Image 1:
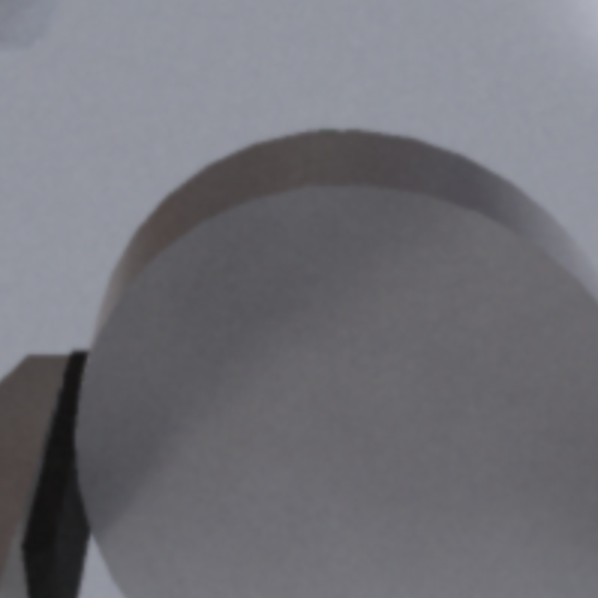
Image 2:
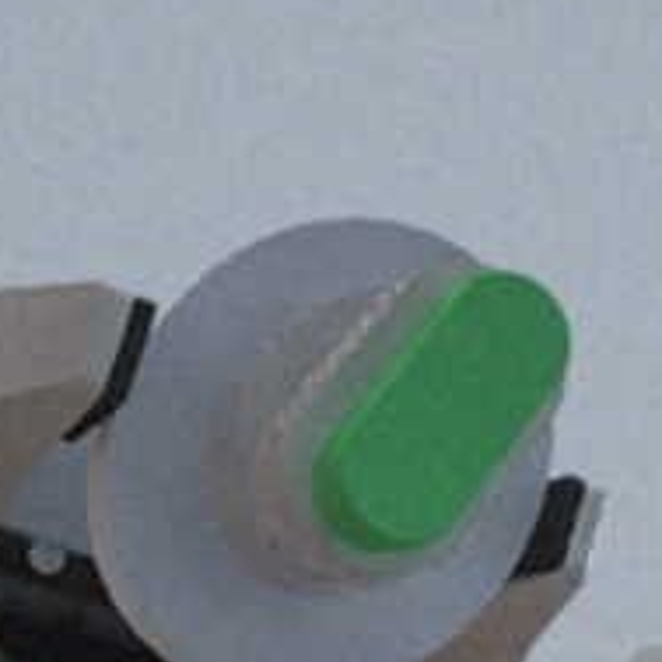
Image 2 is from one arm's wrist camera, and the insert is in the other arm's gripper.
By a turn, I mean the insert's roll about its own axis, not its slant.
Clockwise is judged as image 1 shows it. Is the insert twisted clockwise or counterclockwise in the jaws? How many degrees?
counterclockwise, 20 degrees

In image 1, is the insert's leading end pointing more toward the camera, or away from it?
away
